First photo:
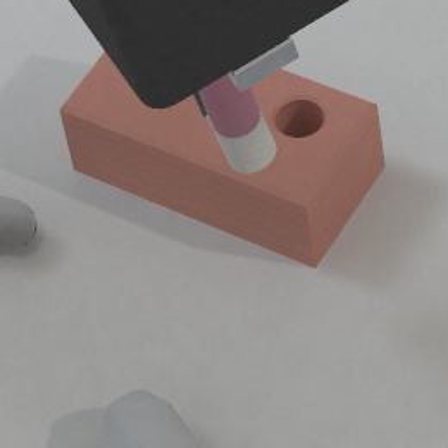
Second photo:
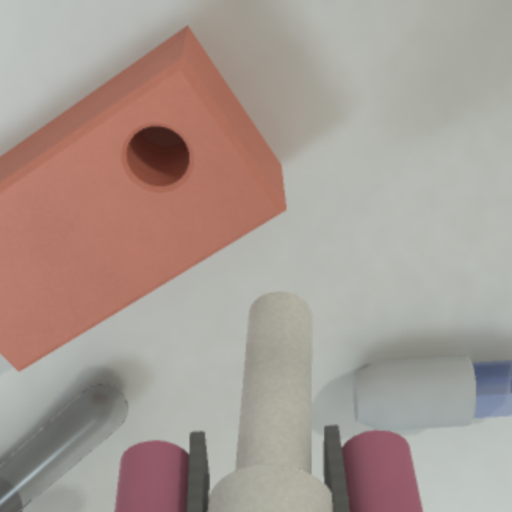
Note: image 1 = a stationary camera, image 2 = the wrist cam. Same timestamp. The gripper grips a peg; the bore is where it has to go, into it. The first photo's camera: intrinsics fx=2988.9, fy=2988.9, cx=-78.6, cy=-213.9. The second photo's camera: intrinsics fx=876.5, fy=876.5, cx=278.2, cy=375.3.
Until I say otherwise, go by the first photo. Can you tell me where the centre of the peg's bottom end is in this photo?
[252, 153]

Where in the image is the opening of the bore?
[299, 116]

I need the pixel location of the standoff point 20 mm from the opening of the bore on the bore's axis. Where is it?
[290, 57]

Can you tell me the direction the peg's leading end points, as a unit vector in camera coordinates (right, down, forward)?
[0.36, 0.69, 0.63]

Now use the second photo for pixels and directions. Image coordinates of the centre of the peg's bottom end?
[280, 316]

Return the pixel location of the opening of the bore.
[157, 158]

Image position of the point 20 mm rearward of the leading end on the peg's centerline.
[276, 400]

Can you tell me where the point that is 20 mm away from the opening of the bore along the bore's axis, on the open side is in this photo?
[148, 205]

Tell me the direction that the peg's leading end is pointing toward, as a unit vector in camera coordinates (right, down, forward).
[0.03, -0.70, 0.72]

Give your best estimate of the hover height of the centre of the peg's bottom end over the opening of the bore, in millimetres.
21.3

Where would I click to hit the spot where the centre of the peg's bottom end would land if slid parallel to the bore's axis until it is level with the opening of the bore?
[275, 258]

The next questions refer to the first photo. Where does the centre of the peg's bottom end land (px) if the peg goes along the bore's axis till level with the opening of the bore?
[262, 214]

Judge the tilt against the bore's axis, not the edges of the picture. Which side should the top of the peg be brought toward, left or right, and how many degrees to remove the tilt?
Right, 10°

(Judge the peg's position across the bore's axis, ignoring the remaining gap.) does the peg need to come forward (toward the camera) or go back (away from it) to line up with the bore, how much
back, 26.7 mm

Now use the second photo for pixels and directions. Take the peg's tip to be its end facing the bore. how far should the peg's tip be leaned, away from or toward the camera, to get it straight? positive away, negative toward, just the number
+10°

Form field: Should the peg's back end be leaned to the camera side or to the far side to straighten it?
The back end should be leaned 10° to the camera side.
